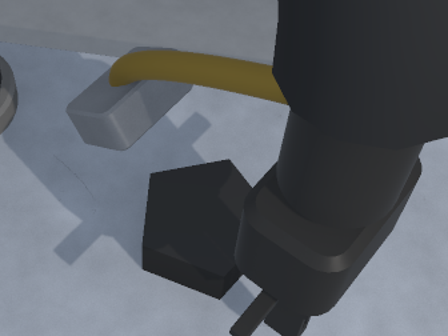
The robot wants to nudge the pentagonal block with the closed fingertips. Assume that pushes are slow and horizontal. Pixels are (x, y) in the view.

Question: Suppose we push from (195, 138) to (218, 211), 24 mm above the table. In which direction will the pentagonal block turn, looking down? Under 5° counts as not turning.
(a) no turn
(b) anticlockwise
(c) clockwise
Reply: c
